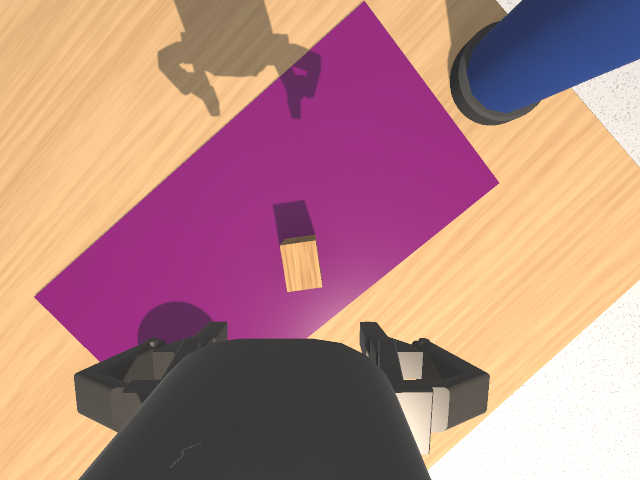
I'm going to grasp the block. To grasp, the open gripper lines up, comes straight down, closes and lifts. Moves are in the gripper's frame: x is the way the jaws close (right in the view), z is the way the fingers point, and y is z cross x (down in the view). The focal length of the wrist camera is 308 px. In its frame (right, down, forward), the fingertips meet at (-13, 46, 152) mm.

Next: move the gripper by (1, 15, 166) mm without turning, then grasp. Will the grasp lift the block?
Yes.

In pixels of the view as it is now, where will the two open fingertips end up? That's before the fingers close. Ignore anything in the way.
(274, 277) and (337, 277)

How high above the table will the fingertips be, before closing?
14 mm

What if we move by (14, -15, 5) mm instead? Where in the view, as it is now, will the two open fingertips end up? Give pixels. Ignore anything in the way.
(257, 300) and (387, 301)

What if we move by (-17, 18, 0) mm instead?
(194, 366) and (324, 366)

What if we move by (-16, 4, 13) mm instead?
(205, 329) and (326, 329)

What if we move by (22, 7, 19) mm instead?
(276, 329) and (392, 329)

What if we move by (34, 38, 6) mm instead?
(296, 395) and (418, 395)

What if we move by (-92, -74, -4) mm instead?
(11, 176) and (159, 178)

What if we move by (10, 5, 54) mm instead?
(265, 304) and (362, 305)

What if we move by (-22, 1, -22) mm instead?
(160, 355) and (314, 355)
